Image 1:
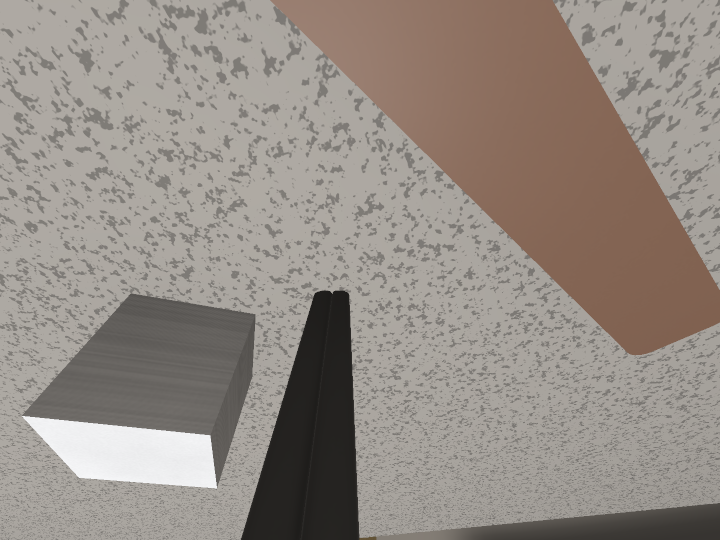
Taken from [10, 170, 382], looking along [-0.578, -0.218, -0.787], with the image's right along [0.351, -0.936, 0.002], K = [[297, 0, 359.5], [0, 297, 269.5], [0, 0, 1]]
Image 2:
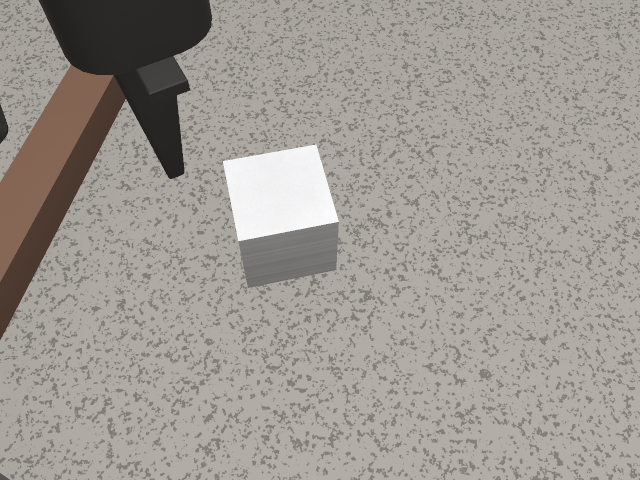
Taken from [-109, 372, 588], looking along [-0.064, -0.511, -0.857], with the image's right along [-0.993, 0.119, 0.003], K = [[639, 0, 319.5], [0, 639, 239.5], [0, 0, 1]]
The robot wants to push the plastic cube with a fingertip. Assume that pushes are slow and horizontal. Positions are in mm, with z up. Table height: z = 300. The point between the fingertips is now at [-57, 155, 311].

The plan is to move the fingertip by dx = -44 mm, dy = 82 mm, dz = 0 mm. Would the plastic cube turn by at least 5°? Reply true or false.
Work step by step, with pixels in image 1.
The push goes from [332, 298] to [73, 325].
In image 1, it goes mostly left.
The center of mass is at [173, 390]. Projected to the push's height, it's at [187, 363].
The push's line passes above the center of mass.
Pushing left, above the center of mass, turns it counterclockwise.
Answer: true
